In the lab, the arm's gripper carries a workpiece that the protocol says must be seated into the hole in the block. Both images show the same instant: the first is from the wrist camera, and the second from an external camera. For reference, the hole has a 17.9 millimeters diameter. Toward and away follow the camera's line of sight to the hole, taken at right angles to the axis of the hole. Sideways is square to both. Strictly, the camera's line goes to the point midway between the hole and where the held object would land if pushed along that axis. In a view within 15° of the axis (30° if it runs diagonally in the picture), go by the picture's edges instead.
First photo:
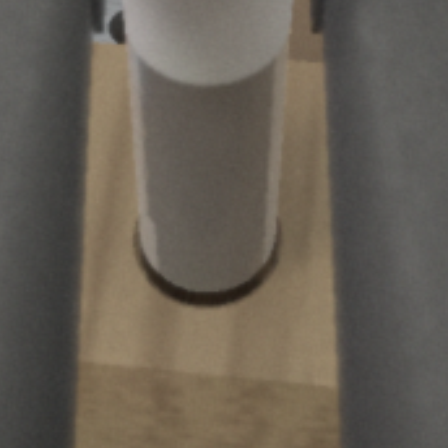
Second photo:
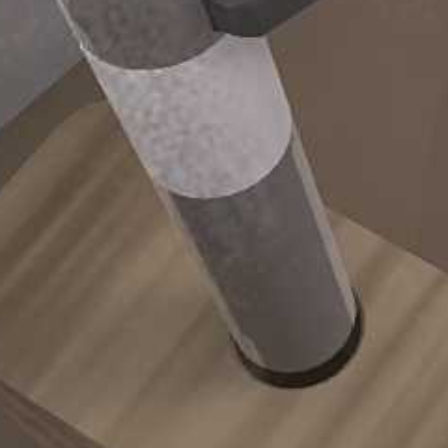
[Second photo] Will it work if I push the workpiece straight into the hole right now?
Yes. It's lined up and straight, so slide it straight in.
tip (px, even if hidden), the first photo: (207, 232)
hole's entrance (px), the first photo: (207, 238)
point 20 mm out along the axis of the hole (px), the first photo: (207, 163)
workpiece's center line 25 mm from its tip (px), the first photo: (207, 134)
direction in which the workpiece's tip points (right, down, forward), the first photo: [-0.03, 0.62, 0.79]
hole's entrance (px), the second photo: (297, 327)
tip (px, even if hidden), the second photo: (295, 317)
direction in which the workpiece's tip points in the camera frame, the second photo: [0.04, 0.50, 0.87]
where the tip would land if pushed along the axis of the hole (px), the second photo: (298, 325)
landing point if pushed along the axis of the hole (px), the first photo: (207, 241)
